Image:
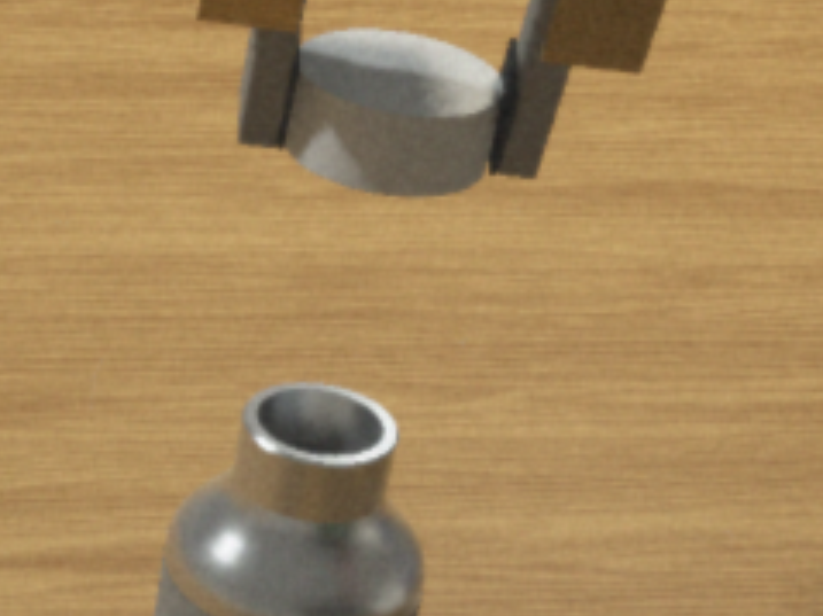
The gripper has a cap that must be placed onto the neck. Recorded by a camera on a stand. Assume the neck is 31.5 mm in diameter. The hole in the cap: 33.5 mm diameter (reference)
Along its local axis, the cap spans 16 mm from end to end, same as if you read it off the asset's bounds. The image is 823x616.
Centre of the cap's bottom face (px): (384, 151)
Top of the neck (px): (320, 421)
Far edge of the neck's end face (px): (328, 385)
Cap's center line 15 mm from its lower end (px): (398, 76)
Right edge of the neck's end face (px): (396, 435)
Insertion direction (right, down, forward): [-0.11, 0.82, 0.56]
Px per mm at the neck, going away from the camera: 2.5
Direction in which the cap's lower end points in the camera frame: [-0.11, 0.82, 0.56]
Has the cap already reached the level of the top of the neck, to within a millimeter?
No
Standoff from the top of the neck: 59 mm
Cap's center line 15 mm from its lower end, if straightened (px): (398, 76)
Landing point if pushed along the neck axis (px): (332, 422)
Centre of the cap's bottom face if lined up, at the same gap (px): (372, 150)
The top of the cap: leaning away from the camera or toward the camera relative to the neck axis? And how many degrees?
0°
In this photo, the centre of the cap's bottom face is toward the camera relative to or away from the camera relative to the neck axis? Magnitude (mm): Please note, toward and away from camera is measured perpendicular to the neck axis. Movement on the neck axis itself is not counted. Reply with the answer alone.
Away, 1 mm
